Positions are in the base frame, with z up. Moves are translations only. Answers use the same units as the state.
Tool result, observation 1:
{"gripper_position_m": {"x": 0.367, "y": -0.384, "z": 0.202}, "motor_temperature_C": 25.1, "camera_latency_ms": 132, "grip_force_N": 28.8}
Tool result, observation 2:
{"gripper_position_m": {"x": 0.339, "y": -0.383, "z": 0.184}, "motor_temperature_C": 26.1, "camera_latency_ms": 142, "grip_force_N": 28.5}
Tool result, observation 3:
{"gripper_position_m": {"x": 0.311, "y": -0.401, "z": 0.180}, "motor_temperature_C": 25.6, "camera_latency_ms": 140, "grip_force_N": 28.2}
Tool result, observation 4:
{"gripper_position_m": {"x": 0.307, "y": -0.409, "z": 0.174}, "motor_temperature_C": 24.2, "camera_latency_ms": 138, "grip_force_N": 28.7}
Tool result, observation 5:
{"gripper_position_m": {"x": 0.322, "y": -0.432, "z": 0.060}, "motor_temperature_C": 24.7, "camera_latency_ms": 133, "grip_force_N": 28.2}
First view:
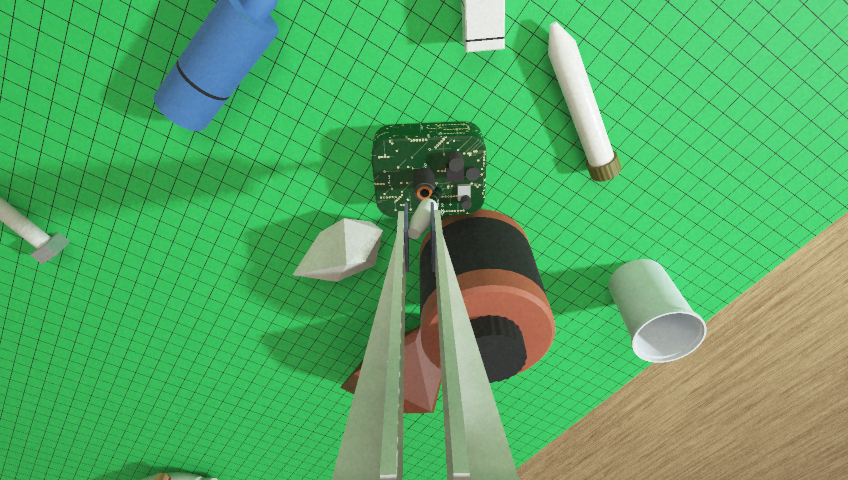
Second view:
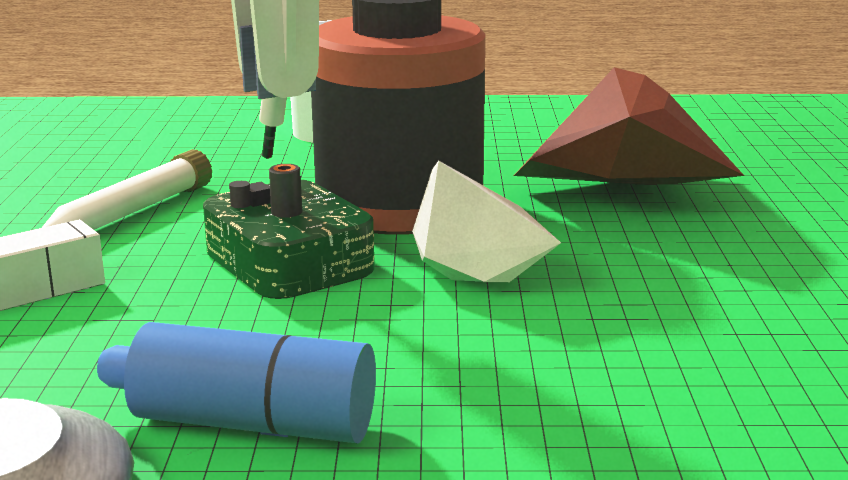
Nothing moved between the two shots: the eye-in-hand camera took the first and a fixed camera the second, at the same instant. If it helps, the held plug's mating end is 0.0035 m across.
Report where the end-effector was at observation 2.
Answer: {"x": 0.339, "y": -0.383, "z": 0.184}

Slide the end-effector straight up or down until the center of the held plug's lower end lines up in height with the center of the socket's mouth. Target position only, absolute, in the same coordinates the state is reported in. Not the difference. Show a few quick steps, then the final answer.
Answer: Now at {"x": 0.322, "y": -0.432, "z": 0.060}
Move by {"x": 0.000, "y": 0.000, "z": -0.003}
x: 0.322 + 0.000 = 0.322
y: -0.432 + 0.000 = -0.432
z: 0.060 - 0.003 = 0.057
Answer: {"x": 0.322, "y": -0.432, "z": 0.057}
